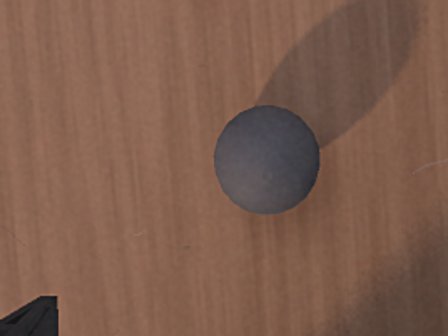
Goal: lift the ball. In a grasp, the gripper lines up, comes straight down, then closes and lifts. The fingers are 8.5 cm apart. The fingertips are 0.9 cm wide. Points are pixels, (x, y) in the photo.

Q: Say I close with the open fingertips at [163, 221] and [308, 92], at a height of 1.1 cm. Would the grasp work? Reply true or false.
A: true
